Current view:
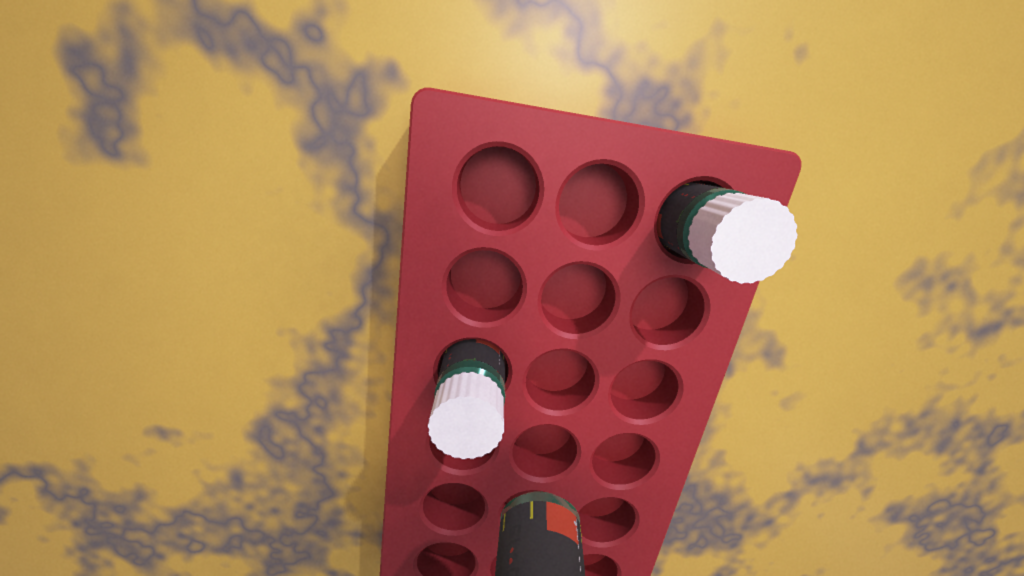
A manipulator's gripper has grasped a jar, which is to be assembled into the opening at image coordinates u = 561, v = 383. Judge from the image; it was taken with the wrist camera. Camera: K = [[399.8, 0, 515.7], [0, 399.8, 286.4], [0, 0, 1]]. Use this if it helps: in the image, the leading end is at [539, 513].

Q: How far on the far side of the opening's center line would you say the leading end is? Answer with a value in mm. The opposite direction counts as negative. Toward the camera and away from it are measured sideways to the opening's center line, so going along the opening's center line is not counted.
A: 17.1
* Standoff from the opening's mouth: 34.6 mm
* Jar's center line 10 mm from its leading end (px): [539, 550]
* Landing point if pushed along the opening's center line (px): [530, 430]
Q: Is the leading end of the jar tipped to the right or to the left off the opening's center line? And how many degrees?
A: 6° right
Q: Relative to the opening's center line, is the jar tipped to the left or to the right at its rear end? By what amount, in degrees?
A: 6° left
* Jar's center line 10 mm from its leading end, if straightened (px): [543, 547]
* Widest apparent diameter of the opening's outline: 70 px
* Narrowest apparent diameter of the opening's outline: 60 px
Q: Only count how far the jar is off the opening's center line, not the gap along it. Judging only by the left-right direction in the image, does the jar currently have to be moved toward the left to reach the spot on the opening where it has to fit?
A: No
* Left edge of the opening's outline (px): [526, 389]
